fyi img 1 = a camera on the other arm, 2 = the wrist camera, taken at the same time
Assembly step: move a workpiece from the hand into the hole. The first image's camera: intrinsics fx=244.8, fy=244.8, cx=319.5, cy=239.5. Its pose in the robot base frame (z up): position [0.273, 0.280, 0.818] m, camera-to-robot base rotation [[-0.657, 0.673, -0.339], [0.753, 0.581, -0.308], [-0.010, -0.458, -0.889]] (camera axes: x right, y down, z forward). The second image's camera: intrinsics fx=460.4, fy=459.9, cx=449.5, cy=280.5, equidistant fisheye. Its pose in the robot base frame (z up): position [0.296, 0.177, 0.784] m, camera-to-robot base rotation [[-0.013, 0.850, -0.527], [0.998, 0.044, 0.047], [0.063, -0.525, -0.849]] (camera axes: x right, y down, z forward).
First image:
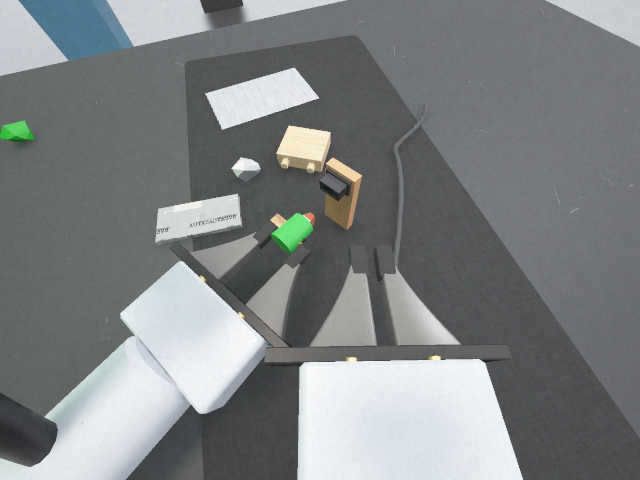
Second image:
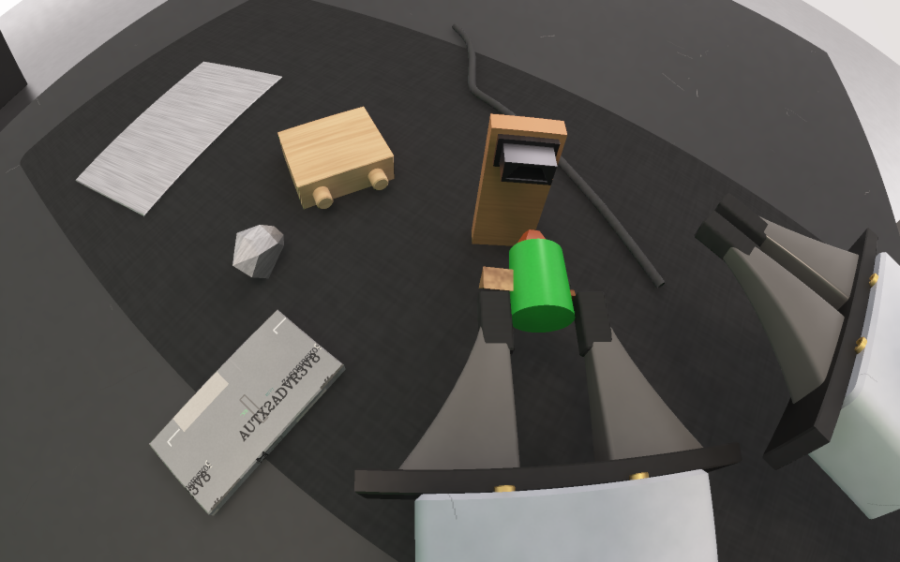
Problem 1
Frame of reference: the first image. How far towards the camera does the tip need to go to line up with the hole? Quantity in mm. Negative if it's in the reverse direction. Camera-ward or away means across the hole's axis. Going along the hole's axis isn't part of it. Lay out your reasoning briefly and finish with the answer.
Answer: The first image: tip at [312, 214], hole at [329, 191]
The second image: tip at [533, 232], hole at [528, 173]
Let g be the gap along the axis, d the offset away from the first image's camera, and s the offset downward in the first image
s ≈ 4.0 mm
In the first image it looks 20.3 mm out along the axis: 0.87 g + 0.49 d - 0.01 s = 20.3
In the second image it looks -1.0 mm across the axis (right is positive): -0.67 d + 0.74 s = -1.0
Solving: g = 20.1 mm, d = 5.9 mm
Answer: 5.9

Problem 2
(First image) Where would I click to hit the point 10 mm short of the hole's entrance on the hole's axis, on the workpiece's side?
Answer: [320, 199]

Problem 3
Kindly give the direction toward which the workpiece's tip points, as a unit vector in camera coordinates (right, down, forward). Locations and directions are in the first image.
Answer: [0.66, -0.67, 0.34]

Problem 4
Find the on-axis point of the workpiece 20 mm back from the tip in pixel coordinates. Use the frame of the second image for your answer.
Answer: [539, 284]

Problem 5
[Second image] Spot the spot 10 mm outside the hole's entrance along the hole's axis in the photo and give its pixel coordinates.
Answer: [531, 195]

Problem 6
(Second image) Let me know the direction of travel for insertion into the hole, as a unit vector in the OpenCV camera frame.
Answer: [0.01, -0.85, 0.53]

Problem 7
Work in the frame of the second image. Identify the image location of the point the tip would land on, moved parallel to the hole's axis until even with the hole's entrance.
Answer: [527, 187]

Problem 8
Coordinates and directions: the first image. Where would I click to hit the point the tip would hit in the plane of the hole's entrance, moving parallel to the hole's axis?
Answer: [329, 197]
